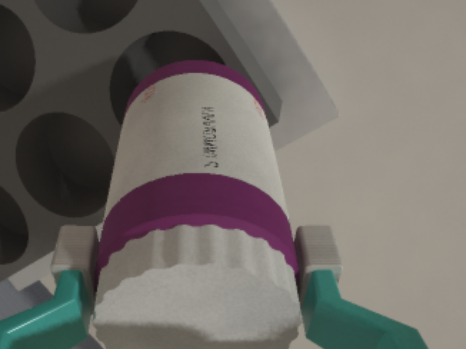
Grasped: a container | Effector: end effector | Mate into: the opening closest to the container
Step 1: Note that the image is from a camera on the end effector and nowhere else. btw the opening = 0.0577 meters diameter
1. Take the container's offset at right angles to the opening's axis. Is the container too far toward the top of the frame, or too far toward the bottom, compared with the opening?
Too far toward the bottom

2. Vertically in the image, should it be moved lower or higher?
Higher

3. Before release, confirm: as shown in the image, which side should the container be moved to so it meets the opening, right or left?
Left

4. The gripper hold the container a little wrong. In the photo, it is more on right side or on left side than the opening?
Right side

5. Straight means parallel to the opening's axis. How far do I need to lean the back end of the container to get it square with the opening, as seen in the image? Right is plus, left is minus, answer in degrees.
-12°

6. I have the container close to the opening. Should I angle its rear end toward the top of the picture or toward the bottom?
Top

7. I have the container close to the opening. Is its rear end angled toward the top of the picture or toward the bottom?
Bottom

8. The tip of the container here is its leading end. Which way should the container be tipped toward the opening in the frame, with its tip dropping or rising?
dropping
